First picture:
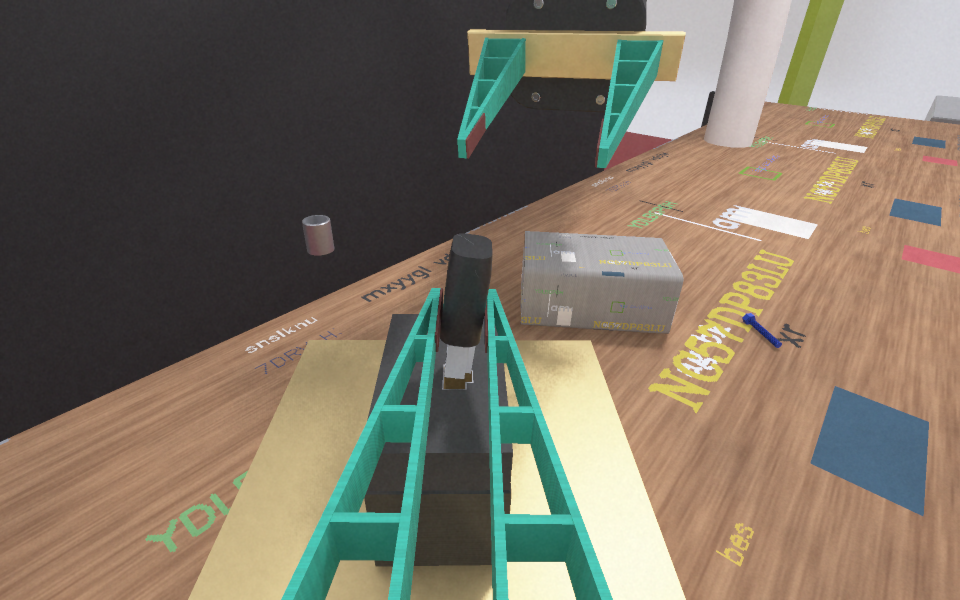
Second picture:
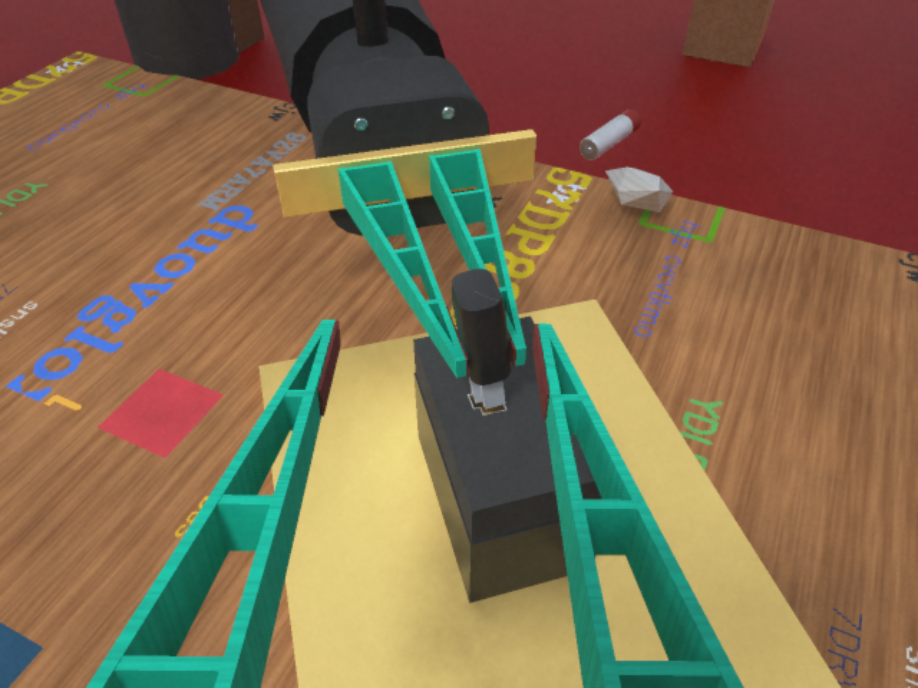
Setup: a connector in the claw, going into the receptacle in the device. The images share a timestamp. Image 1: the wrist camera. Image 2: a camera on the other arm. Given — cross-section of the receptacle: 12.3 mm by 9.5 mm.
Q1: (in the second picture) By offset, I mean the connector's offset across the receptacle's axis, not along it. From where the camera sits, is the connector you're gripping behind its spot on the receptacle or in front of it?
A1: In front
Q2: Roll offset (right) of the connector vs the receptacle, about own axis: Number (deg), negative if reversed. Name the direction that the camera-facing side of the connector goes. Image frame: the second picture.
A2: -1
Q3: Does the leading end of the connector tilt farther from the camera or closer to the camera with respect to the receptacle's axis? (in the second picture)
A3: farther
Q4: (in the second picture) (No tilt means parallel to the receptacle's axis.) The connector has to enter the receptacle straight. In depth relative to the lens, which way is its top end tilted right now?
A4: Toward the lens
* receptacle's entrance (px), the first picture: (454, 376)
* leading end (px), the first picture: (454, 367)
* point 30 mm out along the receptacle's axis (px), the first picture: (454, 301)
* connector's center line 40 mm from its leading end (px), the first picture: (470, 262)
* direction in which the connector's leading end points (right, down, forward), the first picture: [-0.14, 0.85, 0.51]
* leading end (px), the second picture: (490, 393)
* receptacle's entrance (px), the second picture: (488, 397)
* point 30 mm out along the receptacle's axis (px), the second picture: (491, 330)
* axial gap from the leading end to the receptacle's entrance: 3.2 mm
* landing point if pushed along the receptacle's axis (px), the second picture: (489, 400)
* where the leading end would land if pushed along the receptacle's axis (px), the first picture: (454, 374)
